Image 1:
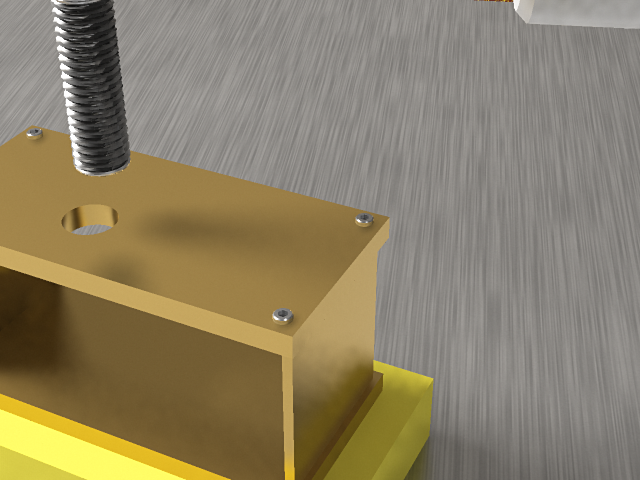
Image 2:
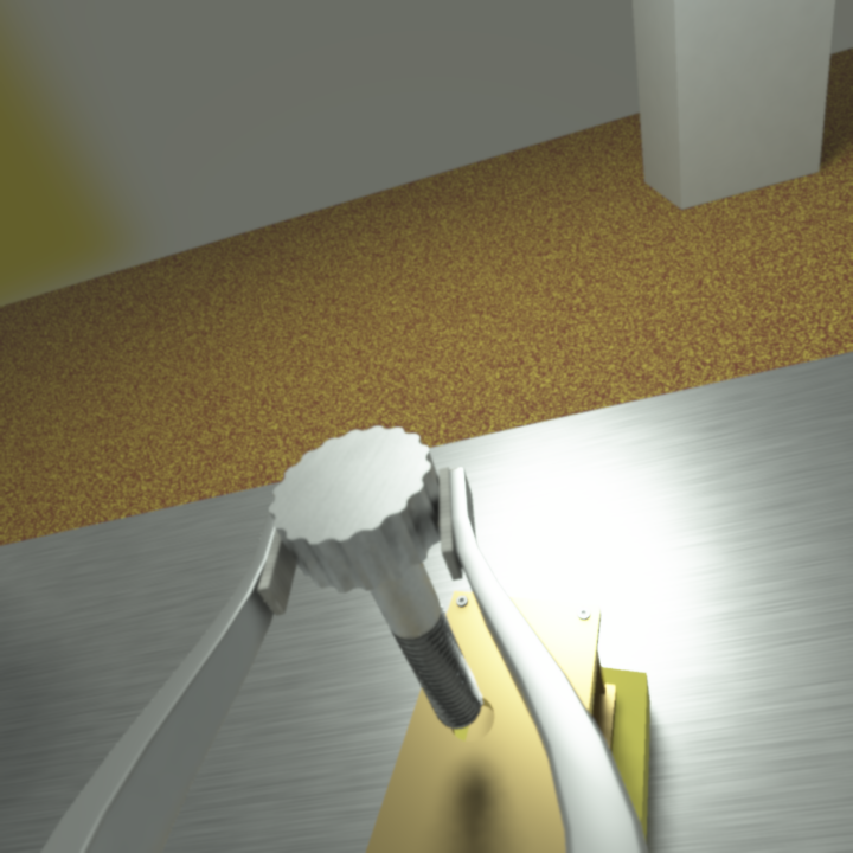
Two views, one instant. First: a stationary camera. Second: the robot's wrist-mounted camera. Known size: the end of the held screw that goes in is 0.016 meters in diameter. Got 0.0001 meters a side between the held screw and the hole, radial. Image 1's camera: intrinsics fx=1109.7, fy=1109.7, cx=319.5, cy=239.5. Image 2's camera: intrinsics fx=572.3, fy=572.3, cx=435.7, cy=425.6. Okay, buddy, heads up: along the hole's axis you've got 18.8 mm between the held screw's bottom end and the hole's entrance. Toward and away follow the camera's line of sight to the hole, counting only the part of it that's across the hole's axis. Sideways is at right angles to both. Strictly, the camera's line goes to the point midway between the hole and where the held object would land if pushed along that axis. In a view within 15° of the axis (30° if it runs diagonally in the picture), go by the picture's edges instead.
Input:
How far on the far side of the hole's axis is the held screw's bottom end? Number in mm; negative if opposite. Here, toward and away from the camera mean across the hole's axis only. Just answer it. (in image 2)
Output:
-5.4

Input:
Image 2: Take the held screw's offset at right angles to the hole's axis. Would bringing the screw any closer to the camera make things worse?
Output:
Yes
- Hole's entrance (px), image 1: (90, 219)
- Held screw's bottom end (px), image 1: (102, 163)
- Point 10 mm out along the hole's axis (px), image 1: (86, 189)
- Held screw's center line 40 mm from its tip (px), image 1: (85, 28)
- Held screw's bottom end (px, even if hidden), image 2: (459, 706)
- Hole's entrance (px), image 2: (471, 717)
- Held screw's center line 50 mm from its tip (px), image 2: (414, 612)
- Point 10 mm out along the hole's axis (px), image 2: (464, 702)
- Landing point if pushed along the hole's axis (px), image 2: (473, 734)
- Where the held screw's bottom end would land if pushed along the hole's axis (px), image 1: (109, 220)
